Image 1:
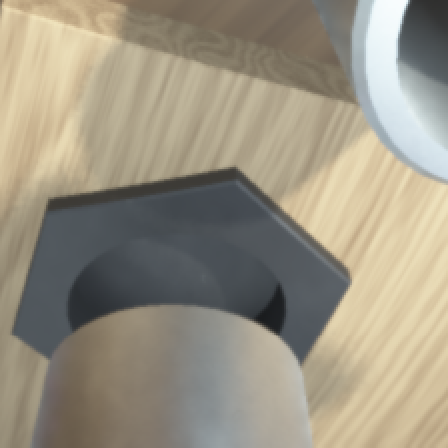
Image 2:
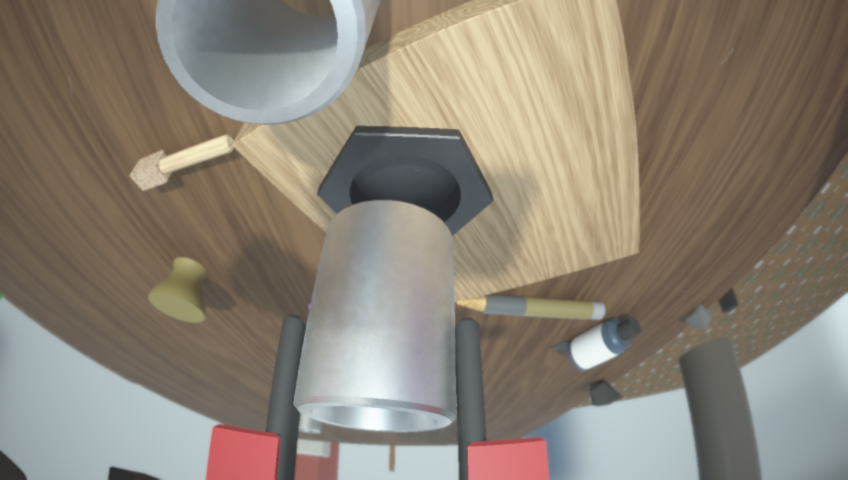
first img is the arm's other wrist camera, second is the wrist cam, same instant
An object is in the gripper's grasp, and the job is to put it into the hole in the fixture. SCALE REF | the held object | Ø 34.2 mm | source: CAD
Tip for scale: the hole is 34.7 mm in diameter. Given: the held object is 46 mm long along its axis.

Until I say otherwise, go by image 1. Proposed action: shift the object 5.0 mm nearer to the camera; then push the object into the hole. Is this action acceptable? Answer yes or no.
No. That move goes the wrong way. Move the object 5.0 mm further from the camera. Then slide it straight in.
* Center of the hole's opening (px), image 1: (176, 316)
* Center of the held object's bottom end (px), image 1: (173, 394)
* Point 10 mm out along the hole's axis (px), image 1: (175, 362)
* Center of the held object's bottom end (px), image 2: (389, 244)
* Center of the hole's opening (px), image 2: (405, 197)
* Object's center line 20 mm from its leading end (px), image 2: (382, 311)
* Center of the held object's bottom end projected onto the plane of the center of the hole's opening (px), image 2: (392, 190)
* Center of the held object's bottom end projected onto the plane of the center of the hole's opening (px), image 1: (175, 294)
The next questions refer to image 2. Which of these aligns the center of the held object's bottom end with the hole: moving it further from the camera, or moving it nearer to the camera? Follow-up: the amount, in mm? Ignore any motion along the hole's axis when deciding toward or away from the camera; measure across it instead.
3.2 mm further
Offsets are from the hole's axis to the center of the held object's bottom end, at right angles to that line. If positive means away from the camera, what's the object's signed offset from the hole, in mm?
-3.2 mm
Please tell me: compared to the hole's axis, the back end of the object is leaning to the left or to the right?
Left
